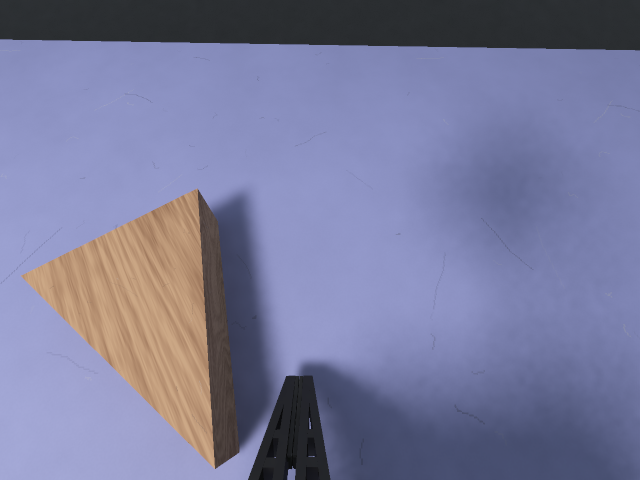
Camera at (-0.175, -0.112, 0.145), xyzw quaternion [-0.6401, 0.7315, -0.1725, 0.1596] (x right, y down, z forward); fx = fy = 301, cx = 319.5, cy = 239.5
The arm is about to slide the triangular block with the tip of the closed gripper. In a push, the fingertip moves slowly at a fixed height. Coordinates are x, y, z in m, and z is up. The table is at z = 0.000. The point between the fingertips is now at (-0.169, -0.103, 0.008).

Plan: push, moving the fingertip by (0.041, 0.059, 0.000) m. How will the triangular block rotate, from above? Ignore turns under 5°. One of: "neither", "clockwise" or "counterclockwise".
clockwise

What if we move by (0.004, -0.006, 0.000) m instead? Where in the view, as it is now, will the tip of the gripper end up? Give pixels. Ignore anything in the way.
(313, 368)
